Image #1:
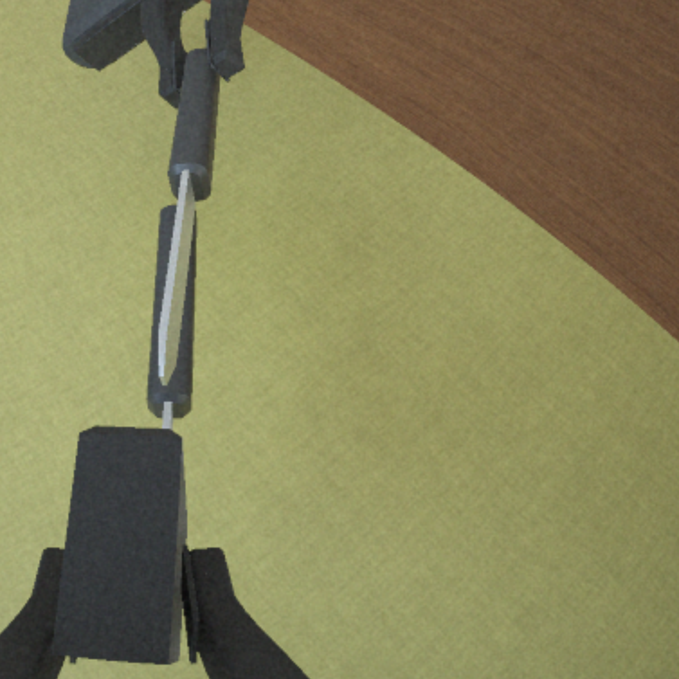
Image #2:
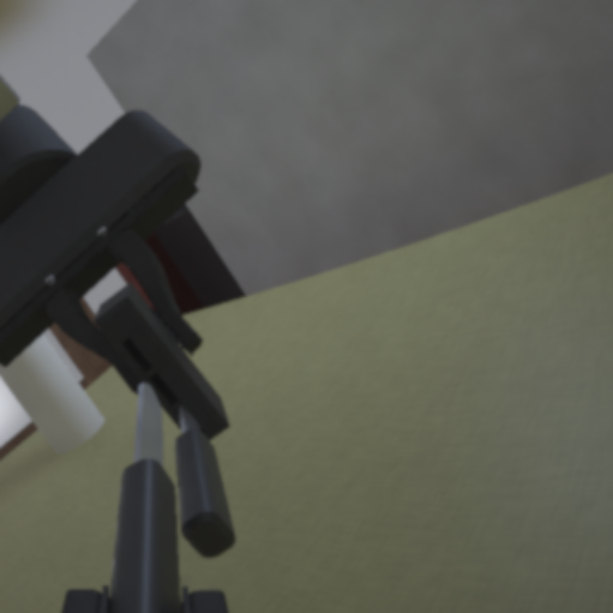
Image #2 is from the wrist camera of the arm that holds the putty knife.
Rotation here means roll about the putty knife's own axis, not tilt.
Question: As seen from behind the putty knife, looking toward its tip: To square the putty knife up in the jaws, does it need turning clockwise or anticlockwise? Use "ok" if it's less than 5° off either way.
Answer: clockwise

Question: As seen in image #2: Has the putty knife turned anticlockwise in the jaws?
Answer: yes

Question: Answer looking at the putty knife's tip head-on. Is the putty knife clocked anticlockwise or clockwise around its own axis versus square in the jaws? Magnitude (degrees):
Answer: 30° clockwise

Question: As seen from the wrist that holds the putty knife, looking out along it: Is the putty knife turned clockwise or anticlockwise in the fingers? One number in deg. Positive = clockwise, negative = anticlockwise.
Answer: -30
